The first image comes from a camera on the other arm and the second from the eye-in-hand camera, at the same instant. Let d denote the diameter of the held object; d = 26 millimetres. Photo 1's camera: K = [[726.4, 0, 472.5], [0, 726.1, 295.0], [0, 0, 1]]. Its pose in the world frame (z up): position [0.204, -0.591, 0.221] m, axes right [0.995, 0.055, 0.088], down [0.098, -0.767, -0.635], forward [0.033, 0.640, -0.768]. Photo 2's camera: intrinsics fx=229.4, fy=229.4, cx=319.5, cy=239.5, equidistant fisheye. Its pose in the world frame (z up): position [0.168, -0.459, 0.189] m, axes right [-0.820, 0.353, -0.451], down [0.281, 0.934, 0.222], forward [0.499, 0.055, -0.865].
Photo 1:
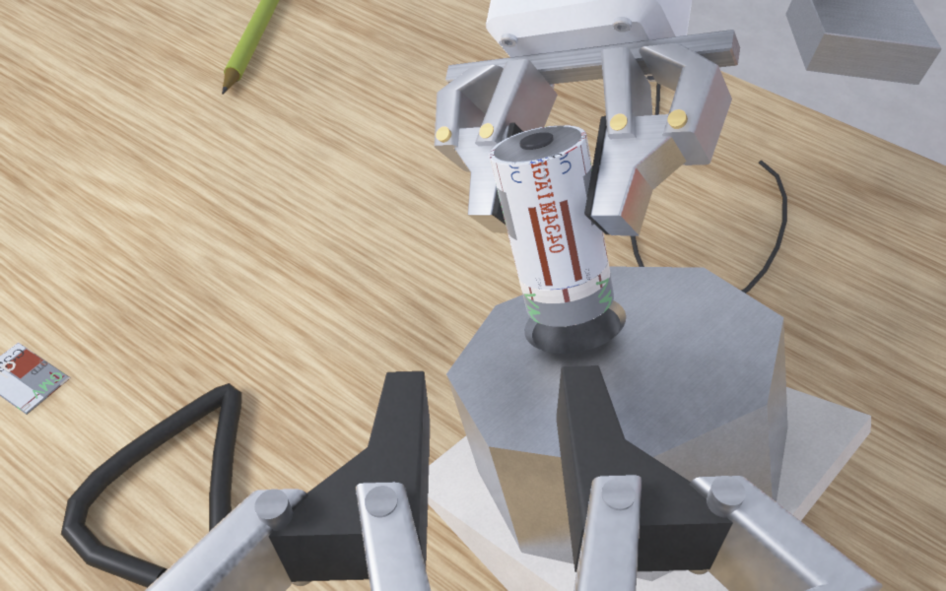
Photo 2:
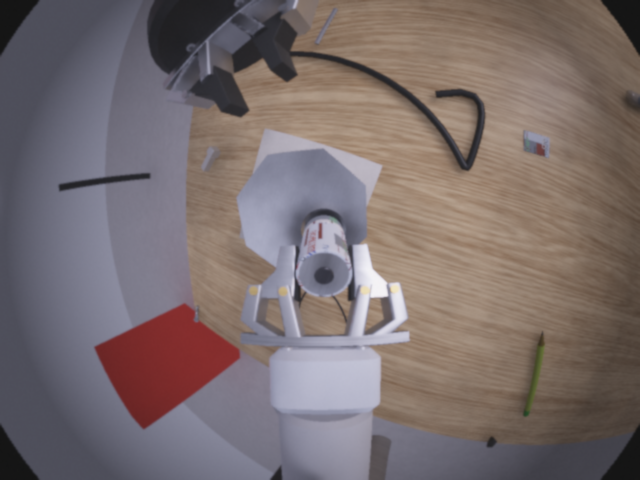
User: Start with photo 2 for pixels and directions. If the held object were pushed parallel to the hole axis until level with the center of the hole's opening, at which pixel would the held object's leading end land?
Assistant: [323, 230]

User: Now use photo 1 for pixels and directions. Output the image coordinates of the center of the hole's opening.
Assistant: [574, 322]

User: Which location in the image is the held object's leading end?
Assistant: [570, 302]

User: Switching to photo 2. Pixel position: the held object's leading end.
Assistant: [323, 234]

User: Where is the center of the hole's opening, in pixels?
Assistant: [323, 230]

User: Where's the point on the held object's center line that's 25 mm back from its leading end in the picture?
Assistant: [323, 251]

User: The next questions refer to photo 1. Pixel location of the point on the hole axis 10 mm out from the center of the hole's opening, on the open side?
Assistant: [568, 294]

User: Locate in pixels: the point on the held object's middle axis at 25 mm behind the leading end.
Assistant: [554, 227]

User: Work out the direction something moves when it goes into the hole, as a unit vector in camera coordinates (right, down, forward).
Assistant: [0.24, 0.84, 0.49]

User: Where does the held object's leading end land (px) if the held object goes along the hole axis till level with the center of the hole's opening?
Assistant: [574, 322]

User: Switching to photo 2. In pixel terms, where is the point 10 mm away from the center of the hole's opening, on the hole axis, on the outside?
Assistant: [323, 235]

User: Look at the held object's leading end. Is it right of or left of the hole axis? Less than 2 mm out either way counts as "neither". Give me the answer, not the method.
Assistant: neither

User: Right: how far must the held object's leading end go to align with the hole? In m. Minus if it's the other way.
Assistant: -0.0001

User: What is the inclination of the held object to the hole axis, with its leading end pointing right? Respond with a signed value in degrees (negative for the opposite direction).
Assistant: 0
